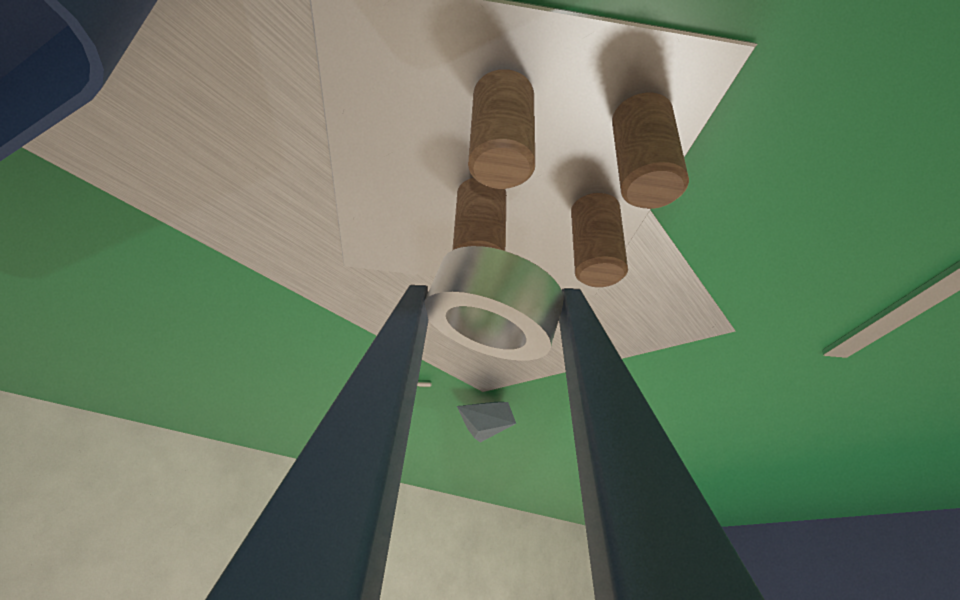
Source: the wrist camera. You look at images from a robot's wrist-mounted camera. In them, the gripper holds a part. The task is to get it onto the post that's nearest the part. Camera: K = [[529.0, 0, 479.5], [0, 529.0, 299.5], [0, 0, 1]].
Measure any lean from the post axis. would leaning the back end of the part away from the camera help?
no

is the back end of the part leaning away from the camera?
yes

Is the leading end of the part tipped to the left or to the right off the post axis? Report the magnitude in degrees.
16° right

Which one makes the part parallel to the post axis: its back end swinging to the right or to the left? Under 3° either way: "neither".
right

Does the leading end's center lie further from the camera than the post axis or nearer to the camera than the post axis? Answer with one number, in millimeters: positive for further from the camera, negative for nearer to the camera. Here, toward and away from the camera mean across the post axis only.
0.0

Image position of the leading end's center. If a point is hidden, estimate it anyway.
(501, 285)

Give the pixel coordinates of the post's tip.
(501, 169)

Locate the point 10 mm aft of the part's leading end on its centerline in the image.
(491, 313)

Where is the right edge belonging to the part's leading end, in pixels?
(564, 302)

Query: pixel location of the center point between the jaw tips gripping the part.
(494, 300)

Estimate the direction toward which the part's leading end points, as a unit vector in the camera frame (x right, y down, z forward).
[0.32, -0.84, 0.44]

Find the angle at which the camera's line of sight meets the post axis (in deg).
45

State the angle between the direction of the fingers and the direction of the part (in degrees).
30

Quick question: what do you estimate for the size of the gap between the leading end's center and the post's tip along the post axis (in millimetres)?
47.2

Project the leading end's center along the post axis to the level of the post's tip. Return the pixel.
(504, 169)

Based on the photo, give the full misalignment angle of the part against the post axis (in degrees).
17
